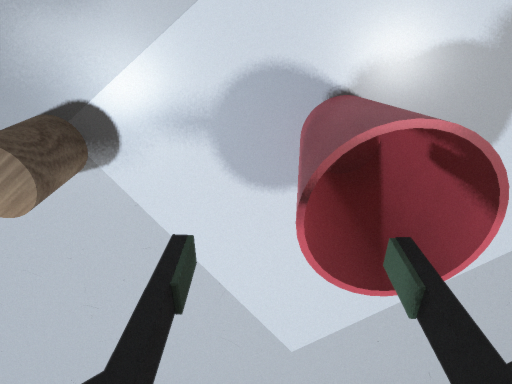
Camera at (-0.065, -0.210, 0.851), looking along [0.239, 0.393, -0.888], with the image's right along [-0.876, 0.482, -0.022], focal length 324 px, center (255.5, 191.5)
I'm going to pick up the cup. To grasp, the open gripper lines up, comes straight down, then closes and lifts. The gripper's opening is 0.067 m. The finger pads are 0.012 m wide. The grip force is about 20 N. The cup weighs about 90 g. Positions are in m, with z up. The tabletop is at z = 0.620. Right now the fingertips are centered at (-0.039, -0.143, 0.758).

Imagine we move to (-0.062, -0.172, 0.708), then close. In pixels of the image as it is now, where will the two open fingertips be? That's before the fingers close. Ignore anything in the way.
(223, 112) and (376, 113)

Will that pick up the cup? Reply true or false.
false
